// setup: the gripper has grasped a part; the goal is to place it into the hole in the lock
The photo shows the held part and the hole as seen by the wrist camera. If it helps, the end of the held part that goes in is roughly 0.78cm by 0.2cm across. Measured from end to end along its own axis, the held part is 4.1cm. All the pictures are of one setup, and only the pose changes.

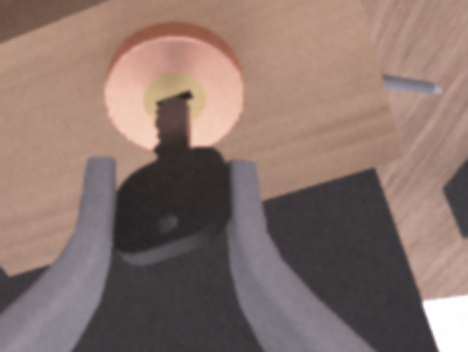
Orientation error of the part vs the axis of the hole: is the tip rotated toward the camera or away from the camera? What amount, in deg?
toward, 1°
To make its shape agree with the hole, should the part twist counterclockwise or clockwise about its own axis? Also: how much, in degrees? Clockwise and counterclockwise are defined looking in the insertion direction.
clockwise, 4°
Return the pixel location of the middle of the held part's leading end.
(171, 101)
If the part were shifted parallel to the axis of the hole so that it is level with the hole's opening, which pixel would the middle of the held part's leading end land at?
(171, 93)
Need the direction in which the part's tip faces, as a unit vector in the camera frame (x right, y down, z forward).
[0.00, -0.63, 0.78]

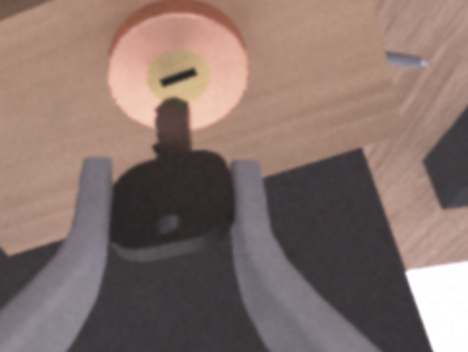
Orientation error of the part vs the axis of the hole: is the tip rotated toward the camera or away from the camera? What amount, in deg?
away, 1°
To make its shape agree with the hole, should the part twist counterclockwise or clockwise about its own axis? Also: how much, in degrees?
counterclockwise, 6°
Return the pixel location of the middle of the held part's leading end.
(171, 101)
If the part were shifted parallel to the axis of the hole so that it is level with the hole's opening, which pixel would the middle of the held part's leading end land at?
(170, 88)
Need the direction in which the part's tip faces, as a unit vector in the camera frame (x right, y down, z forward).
[0.00, -0.63, 0.78]

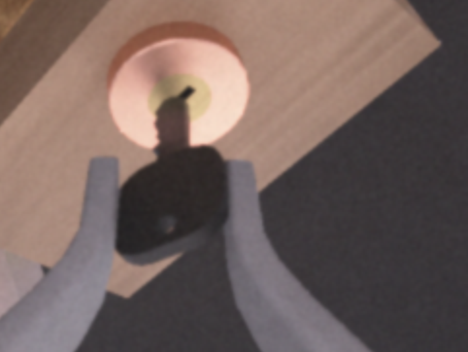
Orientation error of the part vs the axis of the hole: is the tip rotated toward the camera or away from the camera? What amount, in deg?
away, 4°
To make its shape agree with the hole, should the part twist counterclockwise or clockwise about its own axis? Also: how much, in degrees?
counterclockwise, 19°
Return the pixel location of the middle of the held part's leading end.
(170, 101)
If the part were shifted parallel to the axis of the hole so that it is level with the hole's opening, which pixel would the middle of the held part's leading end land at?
(170, 98)
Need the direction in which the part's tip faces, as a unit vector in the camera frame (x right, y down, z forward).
[0.00, -0.63, 0.78]

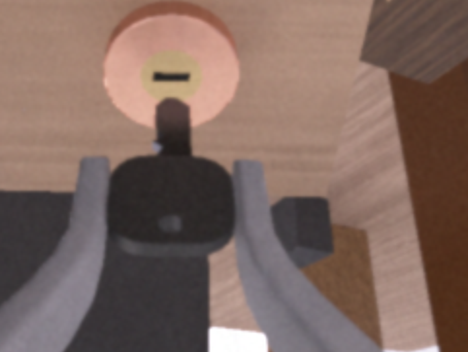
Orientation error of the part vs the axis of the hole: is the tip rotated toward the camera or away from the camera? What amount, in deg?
0°
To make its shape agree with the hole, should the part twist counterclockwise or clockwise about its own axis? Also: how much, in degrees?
0°
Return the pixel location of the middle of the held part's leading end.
(171, 101)
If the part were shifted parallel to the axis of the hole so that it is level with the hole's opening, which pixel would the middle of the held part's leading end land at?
(171, 77)
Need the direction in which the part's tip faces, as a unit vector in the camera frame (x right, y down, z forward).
[0.00, -0.63, 0.78]

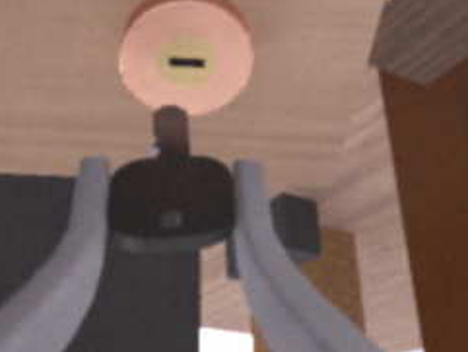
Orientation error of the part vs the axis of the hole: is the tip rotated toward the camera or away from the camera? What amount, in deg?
away, 4°
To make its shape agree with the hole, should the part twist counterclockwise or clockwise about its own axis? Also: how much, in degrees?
clockwise, 7°
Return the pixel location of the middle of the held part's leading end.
(168, 108)
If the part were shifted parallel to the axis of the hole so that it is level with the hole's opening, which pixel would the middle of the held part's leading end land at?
(169, 75)
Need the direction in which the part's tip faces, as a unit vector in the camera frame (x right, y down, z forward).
[-0.01, -0.56, 0.83]

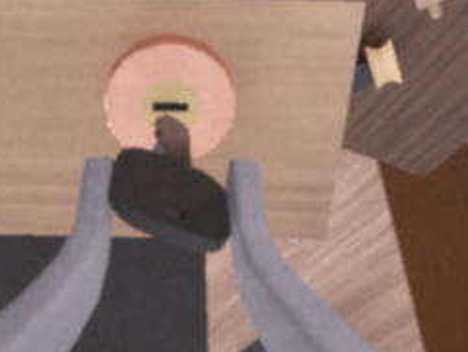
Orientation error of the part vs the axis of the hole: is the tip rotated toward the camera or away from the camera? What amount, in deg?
0°
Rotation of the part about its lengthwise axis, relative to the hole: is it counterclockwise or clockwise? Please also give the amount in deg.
clockwise, 23°
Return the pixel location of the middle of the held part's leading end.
(170, 120)
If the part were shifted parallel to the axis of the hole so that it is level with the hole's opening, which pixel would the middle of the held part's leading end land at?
(170, 100)
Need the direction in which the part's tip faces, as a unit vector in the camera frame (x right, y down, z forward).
[0.00, -0.46, 0.89]

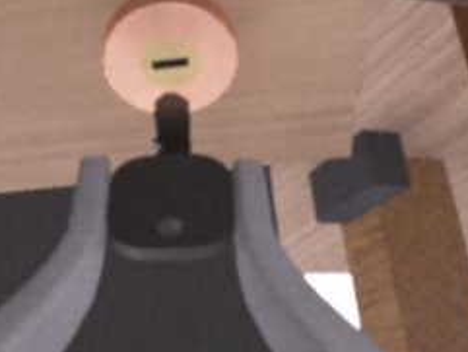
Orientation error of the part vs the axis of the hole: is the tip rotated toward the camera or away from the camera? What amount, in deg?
0°
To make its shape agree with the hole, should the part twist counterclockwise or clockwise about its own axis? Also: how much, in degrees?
counterclockwise, 5°
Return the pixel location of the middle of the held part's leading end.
(170, 96)
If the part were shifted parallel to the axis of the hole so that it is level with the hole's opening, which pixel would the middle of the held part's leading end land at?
(170, 63)
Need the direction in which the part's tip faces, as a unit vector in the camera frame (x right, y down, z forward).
[0.00, -0.67, 0.74]

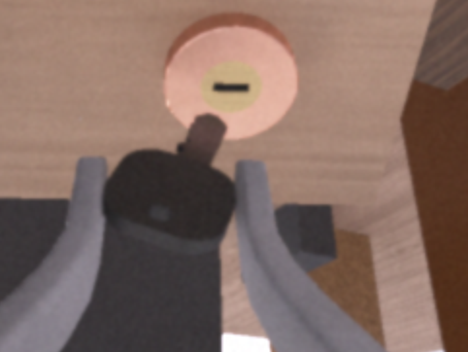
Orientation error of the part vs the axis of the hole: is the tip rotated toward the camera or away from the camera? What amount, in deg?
away, 10°
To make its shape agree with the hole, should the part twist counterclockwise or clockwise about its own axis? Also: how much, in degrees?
counterclockwise, 9°
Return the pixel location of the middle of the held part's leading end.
(212, 118)
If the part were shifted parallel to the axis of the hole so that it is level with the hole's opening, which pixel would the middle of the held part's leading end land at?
(210, 89)
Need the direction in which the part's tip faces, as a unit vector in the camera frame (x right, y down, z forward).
[0.29, -0.48, 0.83]
